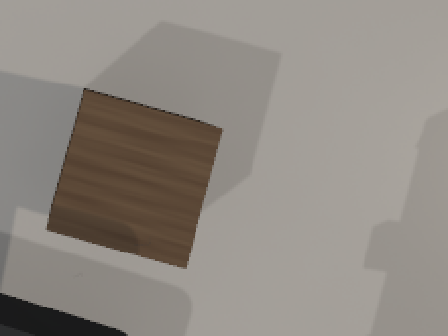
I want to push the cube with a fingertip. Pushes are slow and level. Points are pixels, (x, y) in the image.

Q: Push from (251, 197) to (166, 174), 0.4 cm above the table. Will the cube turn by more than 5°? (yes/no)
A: no
